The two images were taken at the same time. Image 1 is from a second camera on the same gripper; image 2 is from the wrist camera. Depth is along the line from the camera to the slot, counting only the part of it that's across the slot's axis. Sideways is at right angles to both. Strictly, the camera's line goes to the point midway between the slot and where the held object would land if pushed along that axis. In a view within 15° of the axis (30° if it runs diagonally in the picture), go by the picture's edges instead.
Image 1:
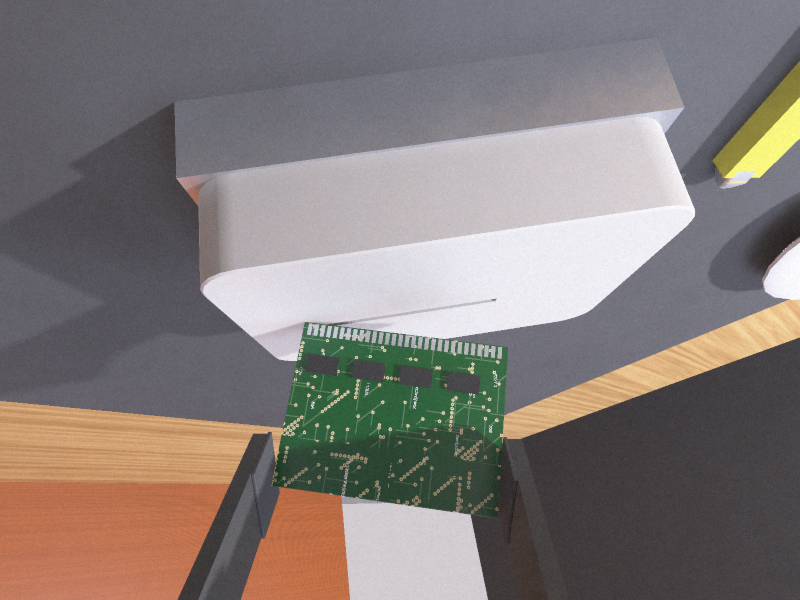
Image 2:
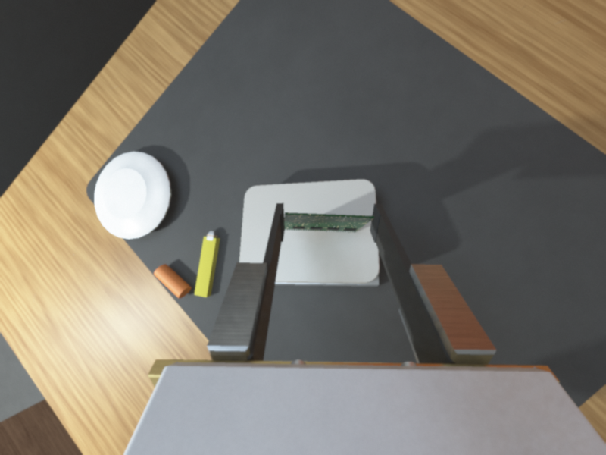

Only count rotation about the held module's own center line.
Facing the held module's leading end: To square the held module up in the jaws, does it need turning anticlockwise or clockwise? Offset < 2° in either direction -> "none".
none

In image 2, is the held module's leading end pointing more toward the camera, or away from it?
Away

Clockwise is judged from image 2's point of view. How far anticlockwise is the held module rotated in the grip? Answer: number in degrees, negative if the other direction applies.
0

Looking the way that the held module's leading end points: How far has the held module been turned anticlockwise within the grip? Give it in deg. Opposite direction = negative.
0
